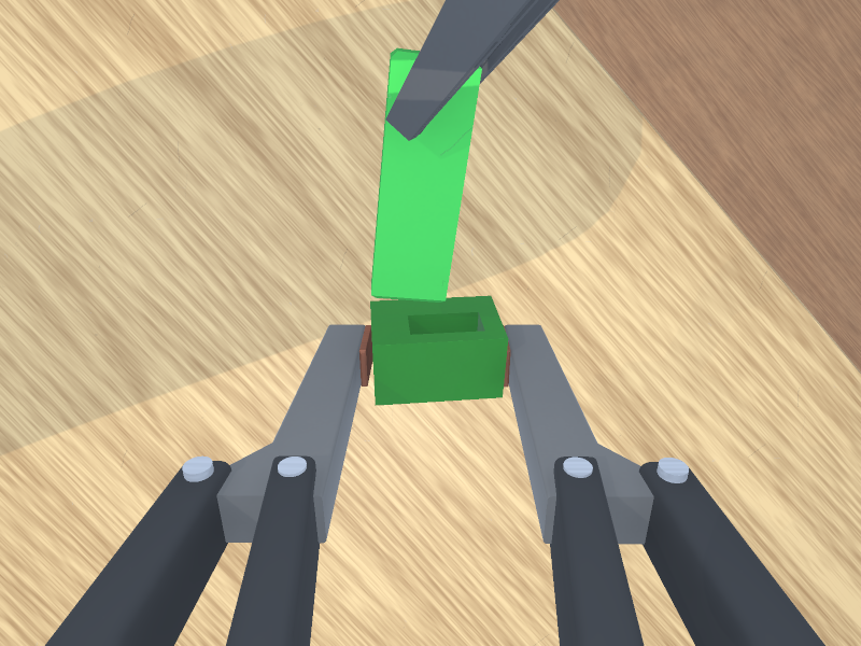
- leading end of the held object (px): (407, 295)
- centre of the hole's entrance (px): (445, 323)
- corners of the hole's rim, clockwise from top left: (407, 315), (478, 312), (485, 330), (410, 334)
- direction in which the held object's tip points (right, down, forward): [-0.12, 0.86, 0.50]
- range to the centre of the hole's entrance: 13.7 cm
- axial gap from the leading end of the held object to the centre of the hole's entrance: 13.3 mm
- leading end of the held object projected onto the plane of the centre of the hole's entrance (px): (407, 348)

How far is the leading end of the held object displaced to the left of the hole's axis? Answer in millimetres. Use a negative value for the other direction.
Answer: 8.4

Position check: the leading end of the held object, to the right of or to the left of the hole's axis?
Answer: left

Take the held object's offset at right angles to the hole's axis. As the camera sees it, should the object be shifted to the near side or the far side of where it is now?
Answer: the far side

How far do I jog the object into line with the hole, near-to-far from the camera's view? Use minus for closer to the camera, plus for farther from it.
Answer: +10.6 mm

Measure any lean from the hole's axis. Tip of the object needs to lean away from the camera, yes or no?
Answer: Yes

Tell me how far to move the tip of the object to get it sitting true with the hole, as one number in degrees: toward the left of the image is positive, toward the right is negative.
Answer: -6°

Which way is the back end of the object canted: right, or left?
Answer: It's canted right.

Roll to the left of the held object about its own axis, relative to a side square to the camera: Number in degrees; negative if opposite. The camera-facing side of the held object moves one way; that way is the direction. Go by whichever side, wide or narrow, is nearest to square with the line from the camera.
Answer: -6

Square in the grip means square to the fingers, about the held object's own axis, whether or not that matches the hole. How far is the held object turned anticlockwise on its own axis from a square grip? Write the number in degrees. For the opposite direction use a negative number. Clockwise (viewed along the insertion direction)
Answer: 23
